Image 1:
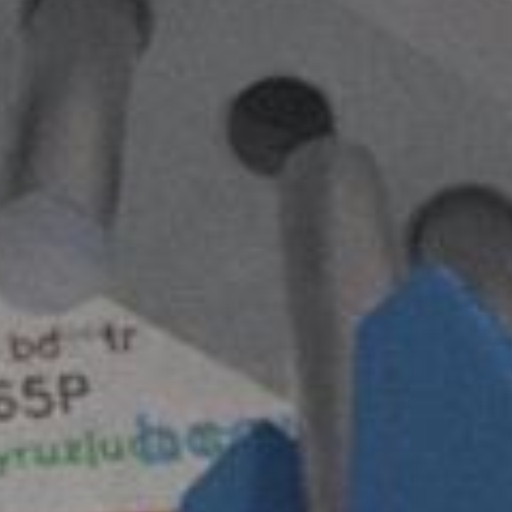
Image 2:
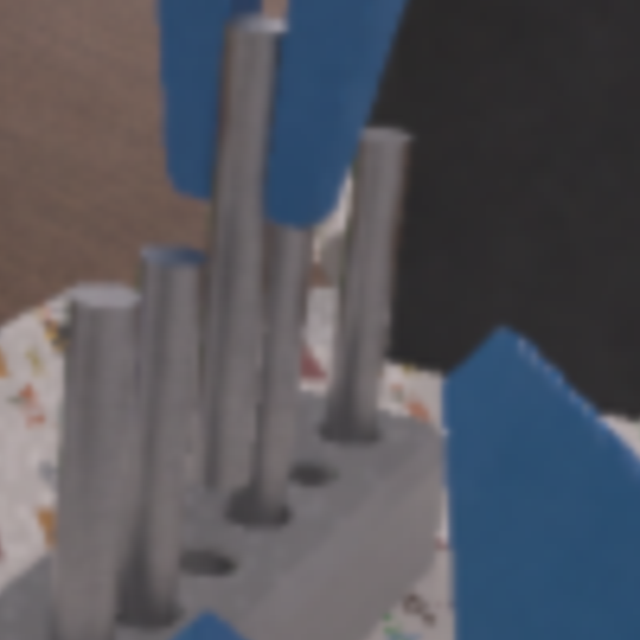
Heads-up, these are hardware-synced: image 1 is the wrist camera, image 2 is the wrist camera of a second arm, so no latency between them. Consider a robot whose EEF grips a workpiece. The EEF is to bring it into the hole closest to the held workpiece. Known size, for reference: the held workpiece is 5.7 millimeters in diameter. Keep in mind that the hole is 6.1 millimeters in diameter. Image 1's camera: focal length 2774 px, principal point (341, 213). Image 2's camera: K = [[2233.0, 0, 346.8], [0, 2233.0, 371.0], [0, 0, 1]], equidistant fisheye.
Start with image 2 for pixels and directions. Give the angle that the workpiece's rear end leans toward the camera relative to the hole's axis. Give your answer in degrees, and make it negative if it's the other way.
1

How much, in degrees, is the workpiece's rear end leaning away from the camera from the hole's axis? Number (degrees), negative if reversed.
-1

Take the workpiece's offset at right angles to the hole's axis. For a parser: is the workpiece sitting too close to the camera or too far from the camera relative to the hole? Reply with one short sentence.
It is too close to the camera.

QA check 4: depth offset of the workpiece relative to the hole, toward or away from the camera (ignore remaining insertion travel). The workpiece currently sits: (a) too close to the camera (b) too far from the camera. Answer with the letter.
a
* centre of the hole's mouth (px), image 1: (280, 131)
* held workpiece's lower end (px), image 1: (330, 188)
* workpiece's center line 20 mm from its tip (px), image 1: (351, 356)
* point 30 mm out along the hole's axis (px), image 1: (287, 362)
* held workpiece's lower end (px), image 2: (219, 476)
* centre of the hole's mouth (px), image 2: (203, 559)
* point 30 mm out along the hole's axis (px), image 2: (231, 254)
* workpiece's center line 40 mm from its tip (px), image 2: (256, 47)
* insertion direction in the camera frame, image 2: [-0.11, 0.93, 0.36]
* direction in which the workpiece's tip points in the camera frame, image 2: [-0.10, 0.92, 0.38]
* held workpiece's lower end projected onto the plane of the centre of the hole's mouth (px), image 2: (211, 571)
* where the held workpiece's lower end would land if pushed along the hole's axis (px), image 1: (326, 124)

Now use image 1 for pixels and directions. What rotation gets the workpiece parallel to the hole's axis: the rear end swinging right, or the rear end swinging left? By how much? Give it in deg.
left, 1°
